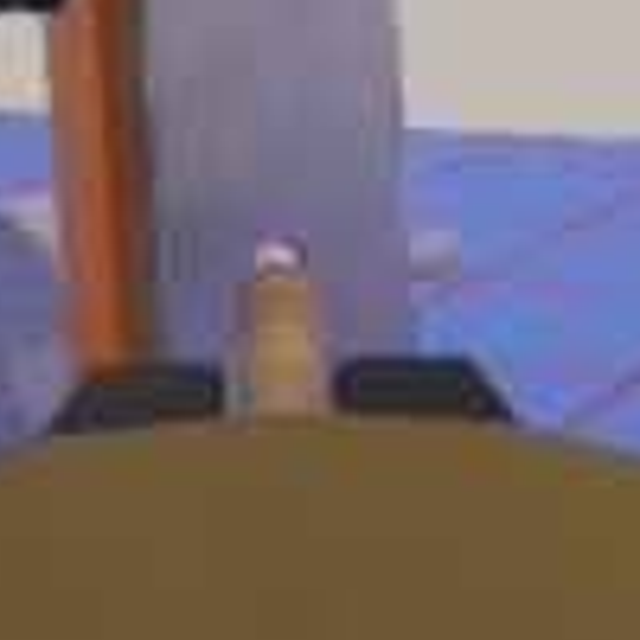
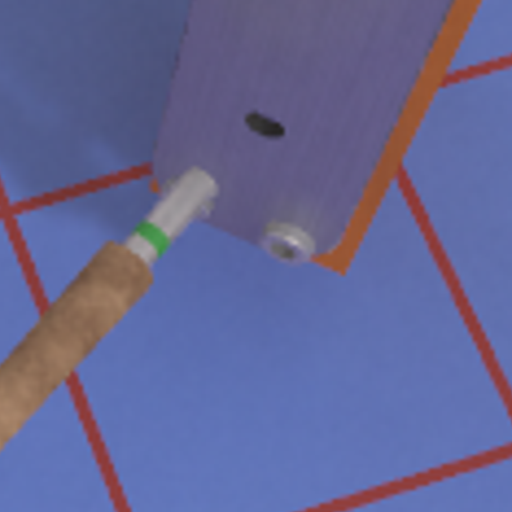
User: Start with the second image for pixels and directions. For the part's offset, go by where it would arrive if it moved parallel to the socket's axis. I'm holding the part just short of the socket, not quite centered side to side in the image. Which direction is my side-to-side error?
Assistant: Leftward.

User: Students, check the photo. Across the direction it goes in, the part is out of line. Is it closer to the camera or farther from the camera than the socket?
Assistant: Closer

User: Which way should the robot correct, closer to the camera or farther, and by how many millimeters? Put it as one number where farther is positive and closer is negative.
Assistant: +2.1 mm

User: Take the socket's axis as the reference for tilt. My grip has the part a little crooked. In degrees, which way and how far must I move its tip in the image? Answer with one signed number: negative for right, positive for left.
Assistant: 13°

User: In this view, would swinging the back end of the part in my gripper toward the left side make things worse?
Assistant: Yes

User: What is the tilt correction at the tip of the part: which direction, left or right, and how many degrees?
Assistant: Left, 13°
